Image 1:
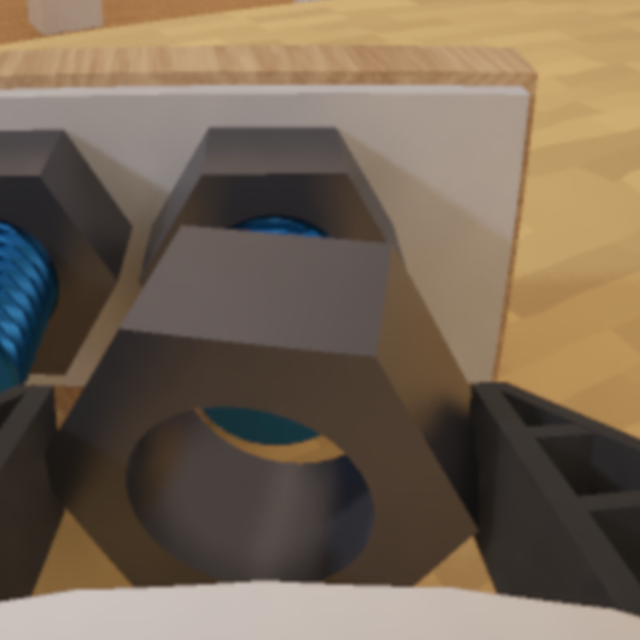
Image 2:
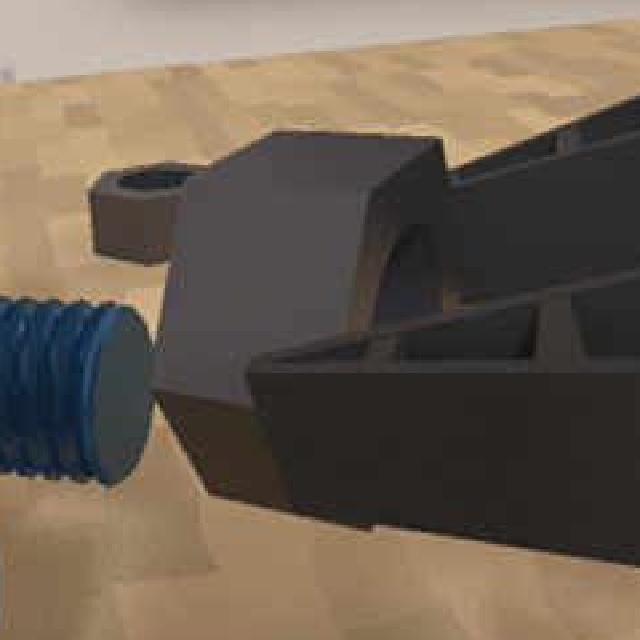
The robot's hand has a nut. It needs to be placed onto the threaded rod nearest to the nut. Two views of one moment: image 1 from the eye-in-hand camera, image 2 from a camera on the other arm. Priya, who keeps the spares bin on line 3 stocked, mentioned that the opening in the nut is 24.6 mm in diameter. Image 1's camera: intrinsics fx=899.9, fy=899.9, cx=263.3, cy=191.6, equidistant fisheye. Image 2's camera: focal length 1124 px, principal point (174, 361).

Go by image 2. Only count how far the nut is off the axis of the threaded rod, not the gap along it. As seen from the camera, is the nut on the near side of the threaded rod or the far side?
near
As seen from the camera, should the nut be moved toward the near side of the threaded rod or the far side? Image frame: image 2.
far
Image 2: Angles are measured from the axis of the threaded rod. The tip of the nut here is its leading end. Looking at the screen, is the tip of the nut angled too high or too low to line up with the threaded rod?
Too high
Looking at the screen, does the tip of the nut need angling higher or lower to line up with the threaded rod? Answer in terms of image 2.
Lower
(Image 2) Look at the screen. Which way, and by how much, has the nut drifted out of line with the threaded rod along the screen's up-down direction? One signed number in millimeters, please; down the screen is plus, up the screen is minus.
-11.3 mm
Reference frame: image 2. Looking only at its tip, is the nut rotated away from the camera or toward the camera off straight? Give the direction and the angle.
Away from the camera, 10°
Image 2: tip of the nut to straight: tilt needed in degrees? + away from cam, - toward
-10°
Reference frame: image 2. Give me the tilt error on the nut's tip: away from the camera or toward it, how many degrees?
Away from the camera, 10°
